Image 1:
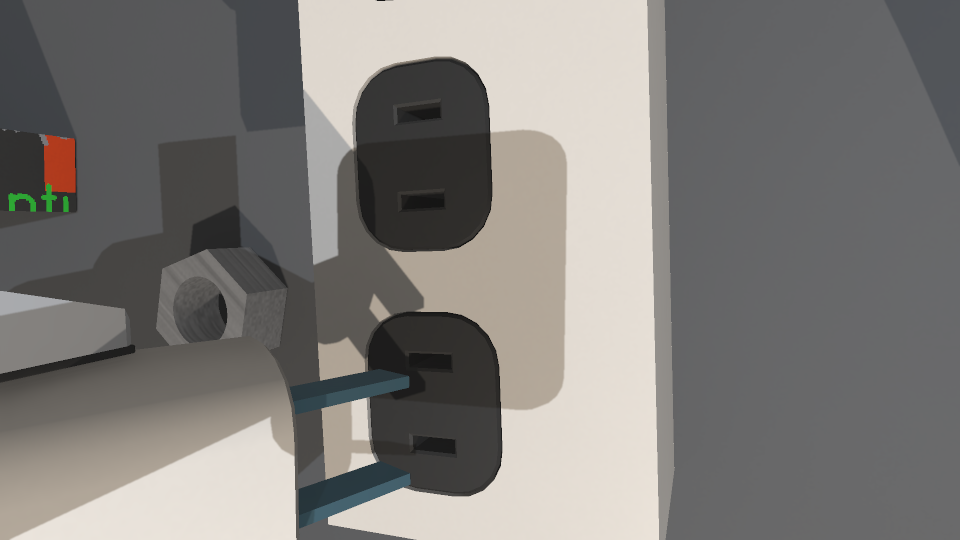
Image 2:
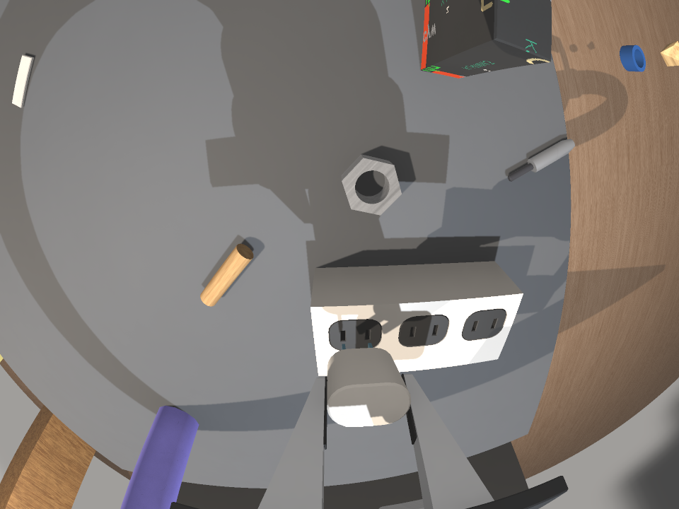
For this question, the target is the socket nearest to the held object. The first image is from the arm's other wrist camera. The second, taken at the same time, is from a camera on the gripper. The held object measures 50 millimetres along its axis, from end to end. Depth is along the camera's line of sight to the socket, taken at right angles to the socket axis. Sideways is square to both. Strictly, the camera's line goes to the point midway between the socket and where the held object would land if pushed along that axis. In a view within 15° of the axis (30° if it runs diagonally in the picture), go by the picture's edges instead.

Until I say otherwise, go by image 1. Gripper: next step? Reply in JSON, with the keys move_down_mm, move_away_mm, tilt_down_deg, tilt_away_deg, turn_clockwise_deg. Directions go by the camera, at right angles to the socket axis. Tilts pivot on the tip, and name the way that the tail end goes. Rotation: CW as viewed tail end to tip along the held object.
{"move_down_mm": 0.1, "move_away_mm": -0.2, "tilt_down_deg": 13, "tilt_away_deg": -18, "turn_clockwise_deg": -1}
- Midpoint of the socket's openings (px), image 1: (430, 403)
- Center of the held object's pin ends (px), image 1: (396, 424)
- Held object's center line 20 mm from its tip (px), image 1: (250, 467)
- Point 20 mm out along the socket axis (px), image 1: (355, 452)
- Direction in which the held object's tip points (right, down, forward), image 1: [0.69, -0.04, 0.73]
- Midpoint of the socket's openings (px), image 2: (355, 335)
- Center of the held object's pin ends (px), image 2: (356, 349)
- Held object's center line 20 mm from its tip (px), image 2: (360, 367)
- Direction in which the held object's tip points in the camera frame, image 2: [-0.04, -0.09, 1.00]
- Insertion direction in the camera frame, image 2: [-0.01, -0.46, 0.89]
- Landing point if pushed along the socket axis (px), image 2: (355, 335)
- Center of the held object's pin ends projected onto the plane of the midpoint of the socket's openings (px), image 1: (429, 403)
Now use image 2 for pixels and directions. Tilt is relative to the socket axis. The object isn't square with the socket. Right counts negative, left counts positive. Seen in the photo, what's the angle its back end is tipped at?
-3°
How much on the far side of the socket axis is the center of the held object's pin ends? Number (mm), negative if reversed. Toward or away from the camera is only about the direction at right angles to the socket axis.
-0.2
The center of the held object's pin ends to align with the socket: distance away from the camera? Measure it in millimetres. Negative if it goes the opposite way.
+0.2
